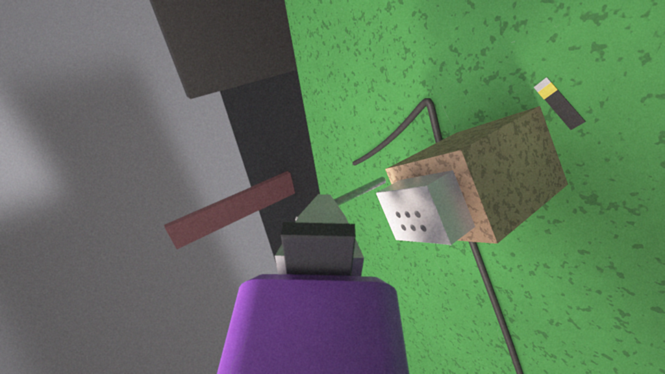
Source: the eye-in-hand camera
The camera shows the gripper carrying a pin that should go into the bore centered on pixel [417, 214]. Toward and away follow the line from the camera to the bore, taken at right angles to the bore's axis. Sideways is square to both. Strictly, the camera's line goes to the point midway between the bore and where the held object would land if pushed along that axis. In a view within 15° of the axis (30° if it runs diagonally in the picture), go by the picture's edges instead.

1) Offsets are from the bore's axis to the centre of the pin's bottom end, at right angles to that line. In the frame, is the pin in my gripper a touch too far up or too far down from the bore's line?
up
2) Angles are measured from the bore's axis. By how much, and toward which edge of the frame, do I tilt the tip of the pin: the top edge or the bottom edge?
2° toward the top edge
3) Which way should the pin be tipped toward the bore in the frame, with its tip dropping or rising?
rising
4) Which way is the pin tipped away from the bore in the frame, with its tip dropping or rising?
dropping
